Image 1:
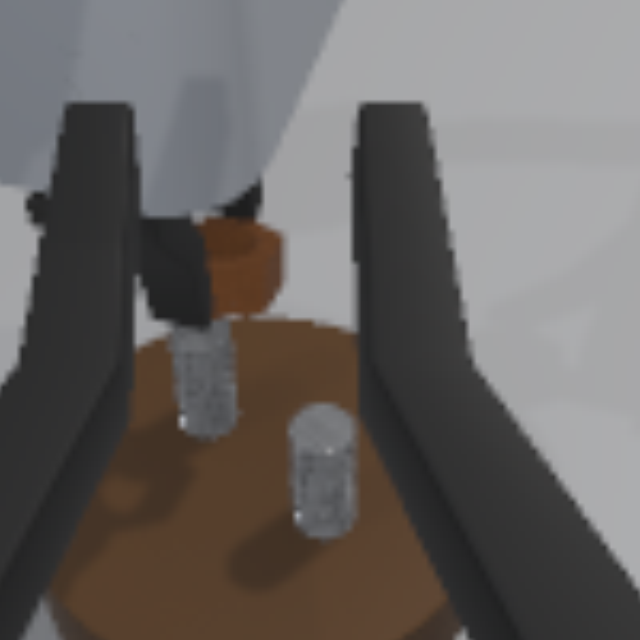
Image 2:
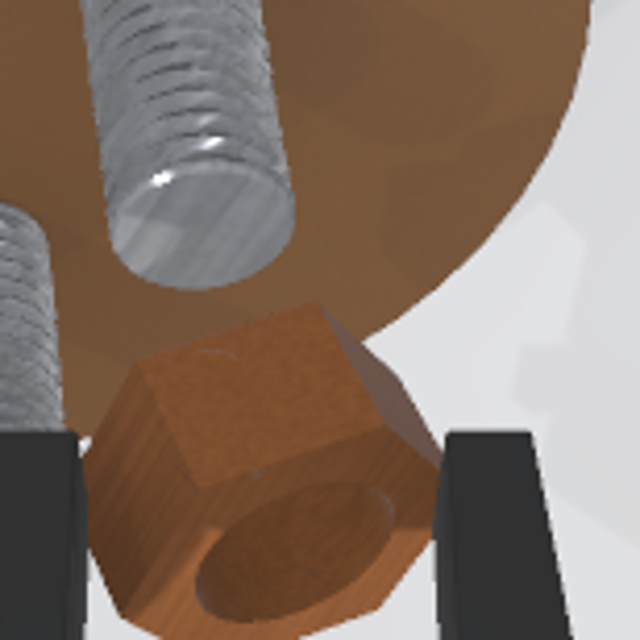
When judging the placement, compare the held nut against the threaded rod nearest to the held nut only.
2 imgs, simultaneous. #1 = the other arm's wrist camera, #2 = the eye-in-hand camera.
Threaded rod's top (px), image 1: [199, 327]
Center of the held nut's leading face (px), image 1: [225, 291]
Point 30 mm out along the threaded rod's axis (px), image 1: [187, 208]
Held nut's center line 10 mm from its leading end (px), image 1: [224, 243]
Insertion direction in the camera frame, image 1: [0.05, 0.74, 0.67]
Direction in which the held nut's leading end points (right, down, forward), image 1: [0.02, 0.89, 0.45]
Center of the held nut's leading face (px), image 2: [231, 428]
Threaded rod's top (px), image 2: [203, 232]
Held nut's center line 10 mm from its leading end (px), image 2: [294, 552]
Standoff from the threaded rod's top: 11 mm
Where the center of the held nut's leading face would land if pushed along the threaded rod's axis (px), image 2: [211, 290]
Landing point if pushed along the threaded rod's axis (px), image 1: [228, 332]
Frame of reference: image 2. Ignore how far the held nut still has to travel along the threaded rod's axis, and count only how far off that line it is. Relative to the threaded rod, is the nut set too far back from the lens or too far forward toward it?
Too far back from the lens, 6 mm.
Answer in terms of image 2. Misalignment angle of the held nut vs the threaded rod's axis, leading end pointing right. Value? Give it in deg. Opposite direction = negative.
-15
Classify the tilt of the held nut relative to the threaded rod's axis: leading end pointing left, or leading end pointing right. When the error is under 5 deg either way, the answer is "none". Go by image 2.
Left
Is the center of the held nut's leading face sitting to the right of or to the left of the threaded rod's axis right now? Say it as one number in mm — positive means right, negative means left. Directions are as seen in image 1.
5
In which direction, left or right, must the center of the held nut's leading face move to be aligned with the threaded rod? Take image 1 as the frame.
Left
